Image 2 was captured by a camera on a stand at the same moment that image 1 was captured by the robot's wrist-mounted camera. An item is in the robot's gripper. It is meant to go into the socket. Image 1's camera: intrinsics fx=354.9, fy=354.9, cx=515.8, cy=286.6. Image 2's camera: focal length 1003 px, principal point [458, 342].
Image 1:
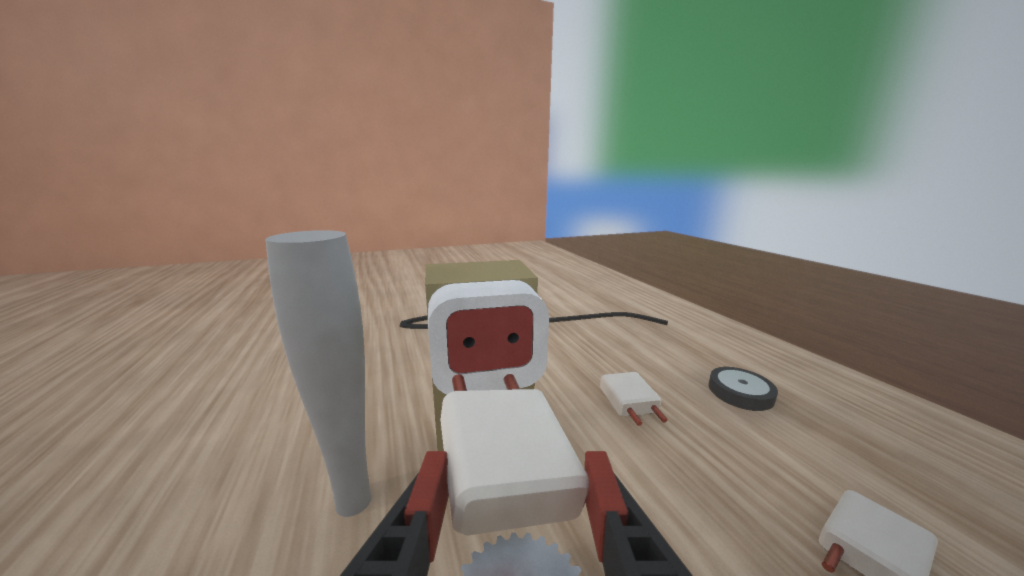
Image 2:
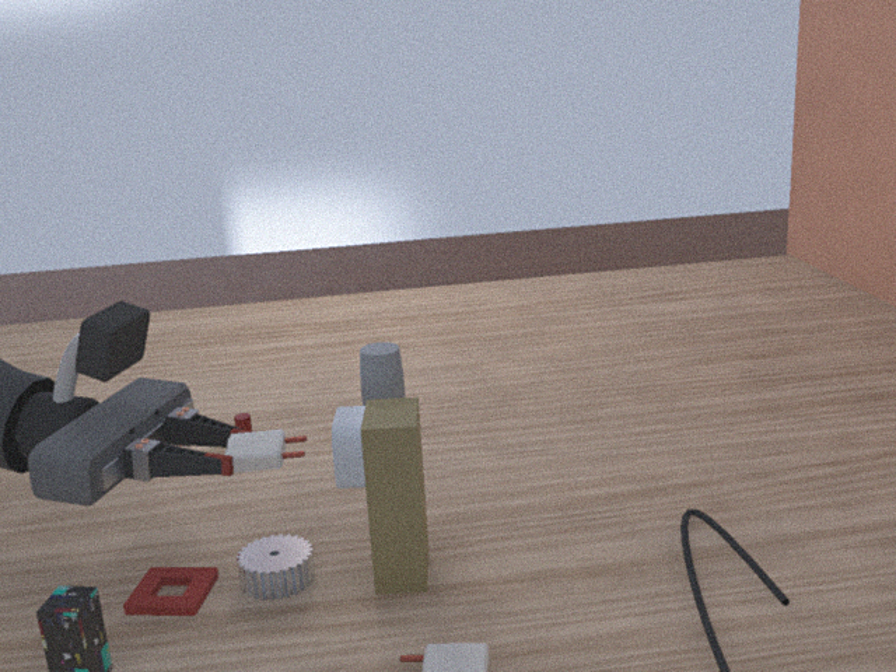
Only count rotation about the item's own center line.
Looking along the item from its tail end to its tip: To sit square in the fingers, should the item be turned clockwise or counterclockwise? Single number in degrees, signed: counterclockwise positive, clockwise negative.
+10
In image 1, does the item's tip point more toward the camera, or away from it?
Away
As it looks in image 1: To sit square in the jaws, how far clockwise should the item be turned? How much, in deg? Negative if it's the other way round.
-10
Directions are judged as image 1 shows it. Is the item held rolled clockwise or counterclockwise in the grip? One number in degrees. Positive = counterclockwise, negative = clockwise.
-10
